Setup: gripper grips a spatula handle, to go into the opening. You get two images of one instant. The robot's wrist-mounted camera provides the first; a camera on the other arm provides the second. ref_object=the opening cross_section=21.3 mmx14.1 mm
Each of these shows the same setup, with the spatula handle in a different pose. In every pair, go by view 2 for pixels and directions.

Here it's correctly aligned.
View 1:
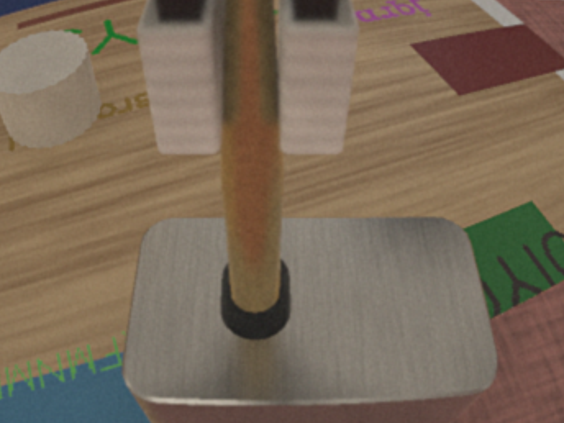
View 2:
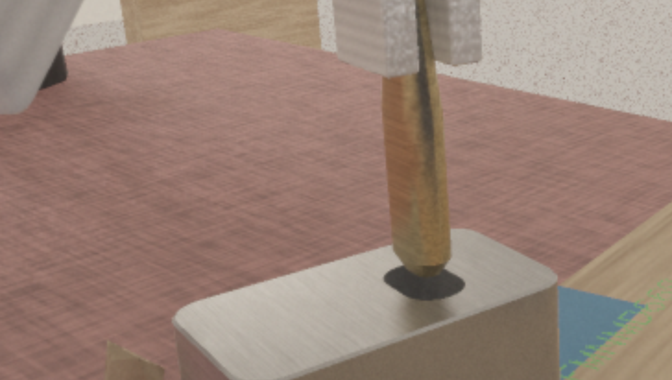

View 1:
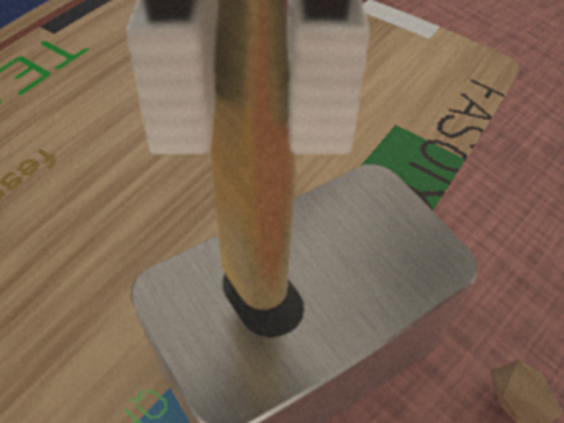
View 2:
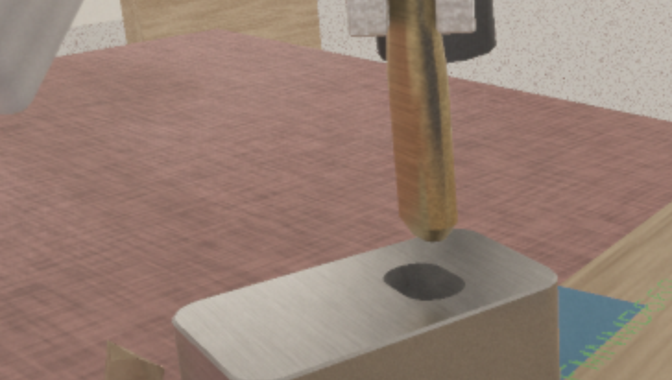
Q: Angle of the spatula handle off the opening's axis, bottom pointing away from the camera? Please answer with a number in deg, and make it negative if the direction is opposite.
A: 0
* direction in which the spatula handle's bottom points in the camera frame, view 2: [0.01, 0.94, 0.33]

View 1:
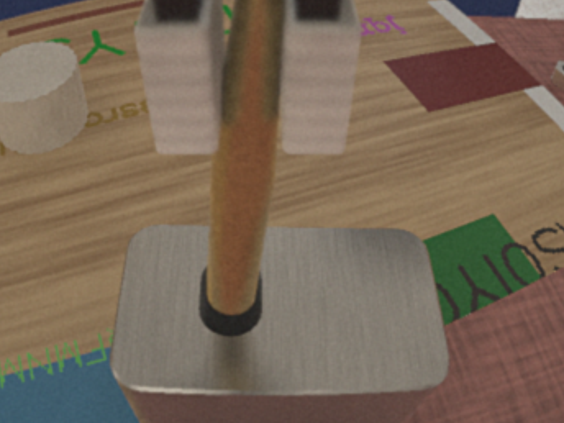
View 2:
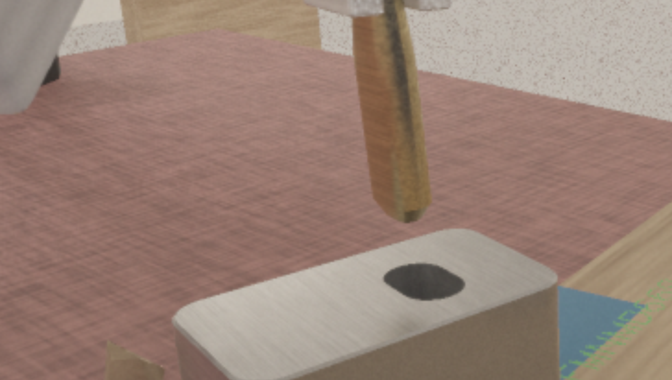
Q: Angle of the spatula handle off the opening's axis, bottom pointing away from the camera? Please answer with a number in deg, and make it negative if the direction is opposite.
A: +2
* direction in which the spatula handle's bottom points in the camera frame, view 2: [0.04, 0.93, 0.37]

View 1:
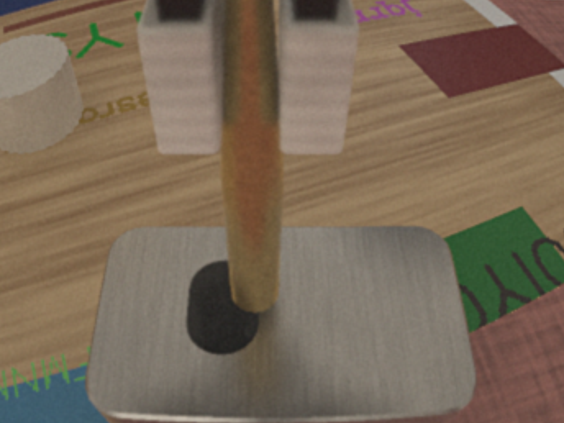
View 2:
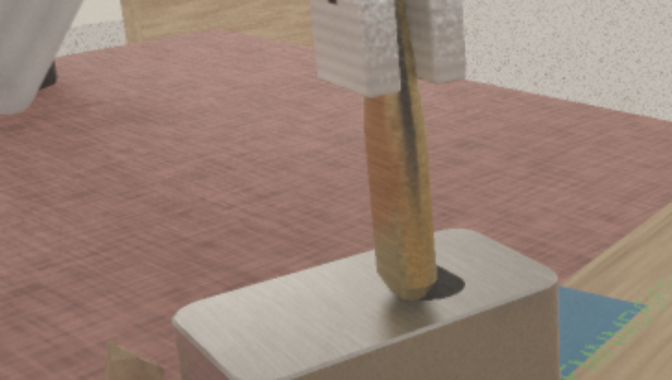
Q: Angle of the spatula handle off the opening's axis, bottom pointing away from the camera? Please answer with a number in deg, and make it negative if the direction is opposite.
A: 0
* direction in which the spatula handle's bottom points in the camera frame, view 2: [0.01, 0.94, 0.33]
